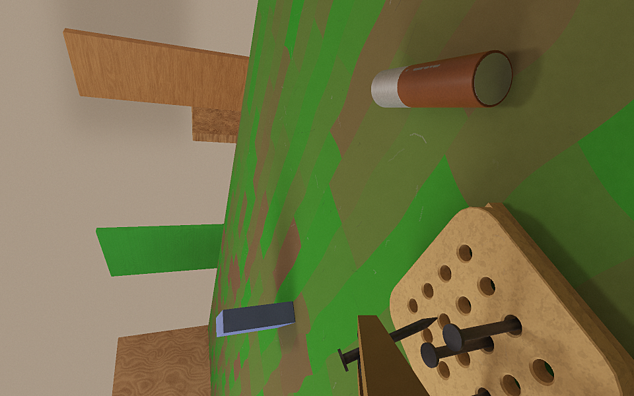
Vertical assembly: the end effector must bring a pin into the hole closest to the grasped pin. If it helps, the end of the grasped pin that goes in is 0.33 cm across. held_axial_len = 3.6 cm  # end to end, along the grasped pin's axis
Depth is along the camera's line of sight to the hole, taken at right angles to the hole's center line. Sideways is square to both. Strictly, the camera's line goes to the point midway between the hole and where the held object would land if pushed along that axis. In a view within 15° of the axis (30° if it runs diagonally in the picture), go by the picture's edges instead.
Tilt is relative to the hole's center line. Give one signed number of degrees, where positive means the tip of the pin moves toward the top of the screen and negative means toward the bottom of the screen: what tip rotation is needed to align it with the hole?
-13

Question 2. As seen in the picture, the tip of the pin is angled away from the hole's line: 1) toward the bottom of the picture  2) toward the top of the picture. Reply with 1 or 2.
2

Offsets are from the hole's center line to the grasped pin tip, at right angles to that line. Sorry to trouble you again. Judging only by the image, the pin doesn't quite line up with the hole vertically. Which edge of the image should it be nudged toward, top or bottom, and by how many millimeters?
Top, 2.6 mm

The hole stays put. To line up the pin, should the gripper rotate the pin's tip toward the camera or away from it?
Rotate the tip 22° away from the camera.
